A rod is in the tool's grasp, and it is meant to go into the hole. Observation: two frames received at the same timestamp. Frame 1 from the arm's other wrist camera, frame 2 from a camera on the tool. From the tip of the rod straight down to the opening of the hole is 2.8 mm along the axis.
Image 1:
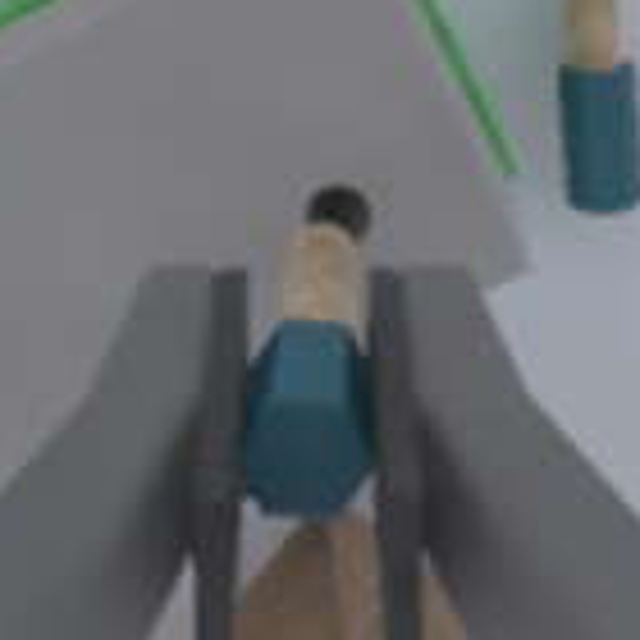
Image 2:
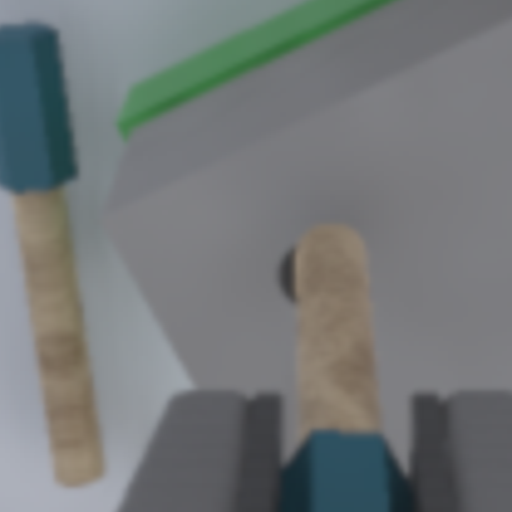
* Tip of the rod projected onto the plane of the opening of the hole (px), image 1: (323, 244)
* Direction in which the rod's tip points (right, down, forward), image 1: [0.03, -0.08, 1.00]
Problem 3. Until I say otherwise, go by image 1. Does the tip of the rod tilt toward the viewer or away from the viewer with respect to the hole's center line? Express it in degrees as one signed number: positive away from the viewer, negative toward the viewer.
7
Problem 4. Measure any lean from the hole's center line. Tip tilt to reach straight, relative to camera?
7° toward the camera.
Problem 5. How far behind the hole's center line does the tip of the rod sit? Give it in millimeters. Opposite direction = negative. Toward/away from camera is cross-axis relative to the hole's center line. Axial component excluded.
3.1
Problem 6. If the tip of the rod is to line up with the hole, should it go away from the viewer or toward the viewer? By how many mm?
Toward, 3.1 mm
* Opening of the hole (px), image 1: (338, 216)
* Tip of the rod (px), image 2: (330, 254)
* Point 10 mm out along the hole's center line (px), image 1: (337, 251)
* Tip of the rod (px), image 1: (322, 254)
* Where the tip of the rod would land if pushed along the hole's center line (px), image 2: (330, 245)
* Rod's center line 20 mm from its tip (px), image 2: (336, 357)
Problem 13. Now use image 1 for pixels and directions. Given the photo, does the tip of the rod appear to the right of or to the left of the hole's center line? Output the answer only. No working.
Left
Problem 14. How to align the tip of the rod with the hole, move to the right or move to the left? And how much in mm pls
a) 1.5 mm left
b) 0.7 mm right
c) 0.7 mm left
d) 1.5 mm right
d
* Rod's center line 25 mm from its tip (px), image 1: (316, 323)
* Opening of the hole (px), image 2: (314, 275)
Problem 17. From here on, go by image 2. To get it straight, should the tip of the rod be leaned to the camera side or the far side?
Lean it 7° to the far side.
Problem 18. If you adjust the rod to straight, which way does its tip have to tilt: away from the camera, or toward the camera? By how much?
Away from the camera, 7 degrees
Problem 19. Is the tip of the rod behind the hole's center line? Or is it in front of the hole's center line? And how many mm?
In front, 3.0 mm
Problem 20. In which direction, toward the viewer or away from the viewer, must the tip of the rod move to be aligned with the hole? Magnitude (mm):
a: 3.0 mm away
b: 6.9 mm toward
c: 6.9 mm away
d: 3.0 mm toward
a
